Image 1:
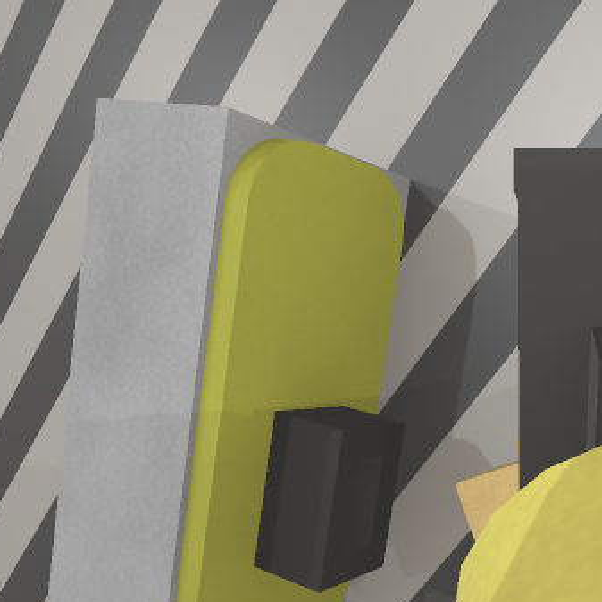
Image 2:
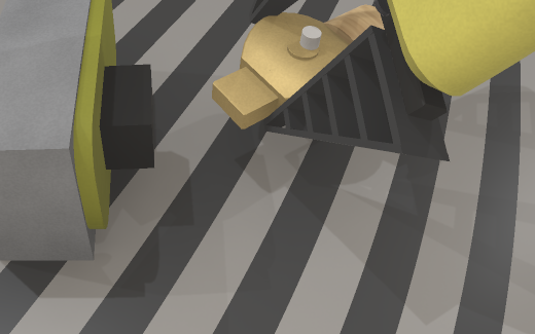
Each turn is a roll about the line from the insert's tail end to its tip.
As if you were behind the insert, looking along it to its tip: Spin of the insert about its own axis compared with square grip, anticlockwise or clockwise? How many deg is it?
clockwise, 19 degrees

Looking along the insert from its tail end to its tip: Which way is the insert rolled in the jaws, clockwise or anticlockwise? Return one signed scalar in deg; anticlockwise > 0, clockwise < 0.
-19

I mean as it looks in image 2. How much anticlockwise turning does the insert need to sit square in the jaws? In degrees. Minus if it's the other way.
-19
